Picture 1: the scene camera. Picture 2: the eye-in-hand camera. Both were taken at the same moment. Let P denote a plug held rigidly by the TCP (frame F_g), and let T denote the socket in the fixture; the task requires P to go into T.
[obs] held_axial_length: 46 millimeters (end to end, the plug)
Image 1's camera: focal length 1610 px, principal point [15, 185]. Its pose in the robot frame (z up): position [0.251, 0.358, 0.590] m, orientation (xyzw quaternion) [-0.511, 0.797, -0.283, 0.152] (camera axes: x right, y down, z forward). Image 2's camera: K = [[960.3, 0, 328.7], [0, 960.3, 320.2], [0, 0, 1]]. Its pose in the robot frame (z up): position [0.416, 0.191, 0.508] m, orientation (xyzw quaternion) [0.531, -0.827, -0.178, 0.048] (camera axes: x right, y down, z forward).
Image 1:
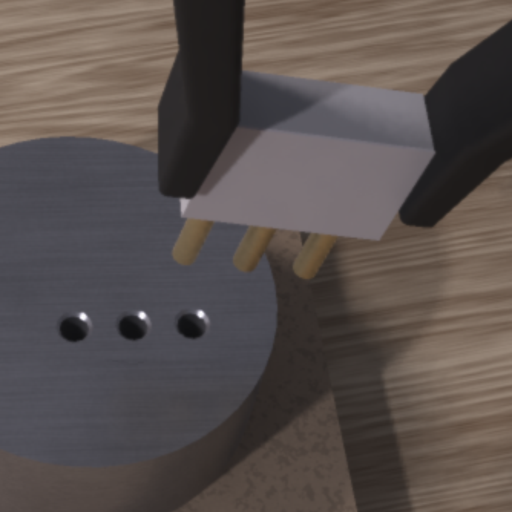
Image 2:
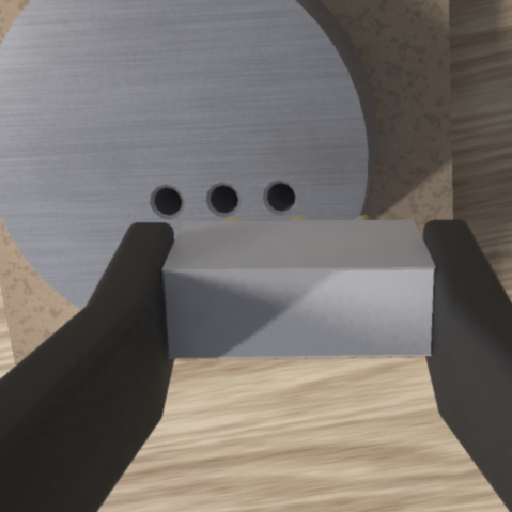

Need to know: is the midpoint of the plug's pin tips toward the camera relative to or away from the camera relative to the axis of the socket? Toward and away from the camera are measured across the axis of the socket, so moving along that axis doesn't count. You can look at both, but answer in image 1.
away
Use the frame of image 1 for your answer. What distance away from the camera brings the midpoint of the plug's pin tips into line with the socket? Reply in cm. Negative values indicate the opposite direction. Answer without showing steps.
-0.53
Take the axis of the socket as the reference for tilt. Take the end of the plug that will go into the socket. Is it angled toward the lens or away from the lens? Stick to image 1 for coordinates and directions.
Toward the lens
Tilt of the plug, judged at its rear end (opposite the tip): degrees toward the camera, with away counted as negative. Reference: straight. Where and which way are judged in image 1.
-2.2°
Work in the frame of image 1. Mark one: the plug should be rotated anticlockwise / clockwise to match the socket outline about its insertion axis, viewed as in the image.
anticlockwise
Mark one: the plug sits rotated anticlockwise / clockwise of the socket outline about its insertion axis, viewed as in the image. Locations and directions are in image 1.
clockwise
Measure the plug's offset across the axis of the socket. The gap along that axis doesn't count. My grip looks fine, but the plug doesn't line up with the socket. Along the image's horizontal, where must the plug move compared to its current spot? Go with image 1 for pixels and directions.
To the left of it.
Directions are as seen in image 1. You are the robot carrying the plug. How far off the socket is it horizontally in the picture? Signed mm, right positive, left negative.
+18.2 mm
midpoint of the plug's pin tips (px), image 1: [244, 262]
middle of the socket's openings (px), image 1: [133, 325]
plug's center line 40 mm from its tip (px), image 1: [314, 131]
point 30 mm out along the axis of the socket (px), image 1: [150, 239]
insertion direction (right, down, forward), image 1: [-0.05, 0.61, 0.79]
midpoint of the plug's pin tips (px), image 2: [299, 228]
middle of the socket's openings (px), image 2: [223, 200]
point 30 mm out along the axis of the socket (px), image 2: [187, 238]
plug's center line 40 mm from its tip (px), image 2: [299, 299]
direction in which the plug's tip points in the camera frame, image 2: [-0.03, -0.35, 0.94]
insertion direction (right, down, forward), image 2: [0.11, -0.35, 0.93]
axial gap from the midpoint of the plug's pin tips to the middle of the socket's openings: 2.27 cm
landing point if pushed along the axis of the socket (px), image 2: [314, 199]
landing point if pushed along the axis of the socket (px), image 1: [226, 325]
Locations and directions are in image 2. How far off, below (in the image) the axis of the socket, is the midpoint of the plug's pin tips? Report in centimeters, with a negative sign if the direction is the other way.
-0.06
